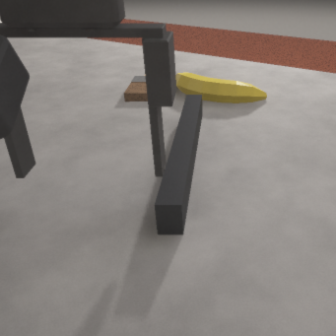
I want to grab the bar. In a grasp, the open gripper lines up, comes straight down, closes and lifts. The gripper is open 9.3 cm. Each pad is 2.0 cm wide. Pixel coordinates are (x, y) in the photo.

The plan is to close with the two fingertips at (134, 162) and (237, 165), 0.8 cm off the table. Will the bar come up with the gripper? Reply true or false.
true
